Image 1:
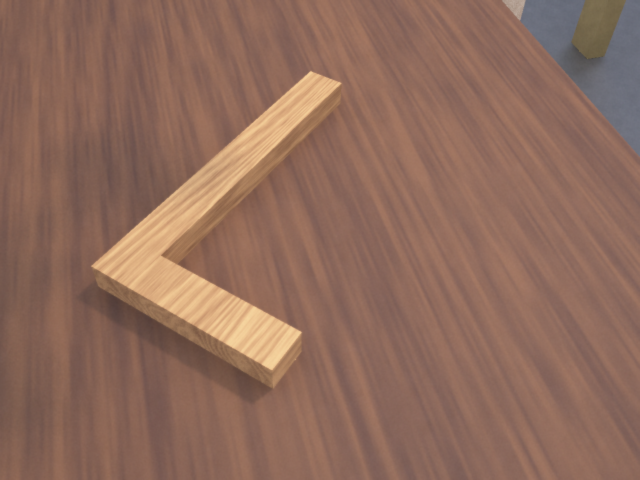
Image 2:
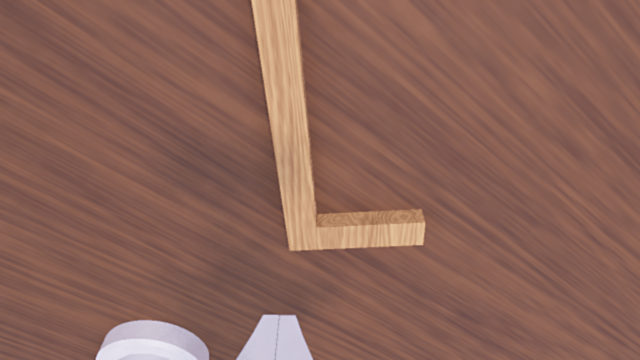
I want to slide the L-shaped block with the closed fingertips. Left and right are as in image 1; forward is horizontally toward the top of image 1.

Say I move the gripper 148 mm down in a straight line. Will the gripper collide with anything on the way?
Yes.
